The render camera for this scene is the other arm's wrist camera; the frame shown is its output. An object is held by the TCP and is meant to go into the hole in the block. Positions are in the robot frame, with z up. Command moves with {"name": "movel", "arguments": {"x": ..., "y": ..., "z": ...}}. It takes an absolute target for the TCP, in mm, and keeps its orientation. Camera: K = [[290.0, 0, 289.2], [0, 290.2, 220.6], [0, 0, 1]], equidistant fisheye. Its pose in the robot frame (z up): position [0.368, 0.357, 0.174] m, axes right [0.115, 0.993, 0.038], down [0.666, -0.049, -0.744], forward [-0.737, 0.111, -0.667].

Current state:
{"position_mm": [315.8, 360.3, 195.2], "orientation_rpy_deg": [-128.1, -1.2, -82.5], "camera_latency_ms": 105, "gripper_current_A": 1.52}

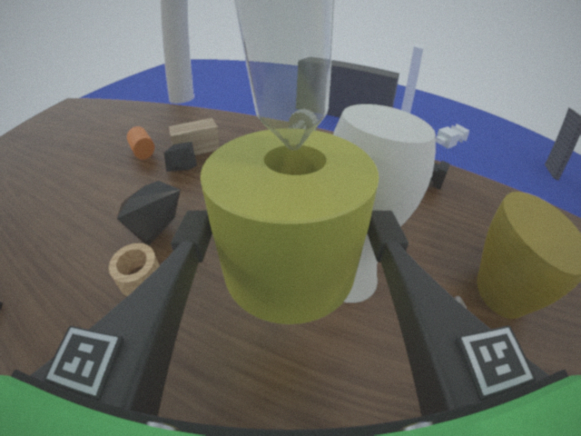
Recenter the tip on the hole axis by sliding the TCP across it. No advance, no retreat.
{"name": "movel", "arguments": {"x": 317.6, "y": 360.5, "z": 195.2}}
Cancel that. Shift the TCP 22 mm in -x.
{"name": "movel", "arguments": {"x": 293.8, "y": 360.3, "z": 195.2}}
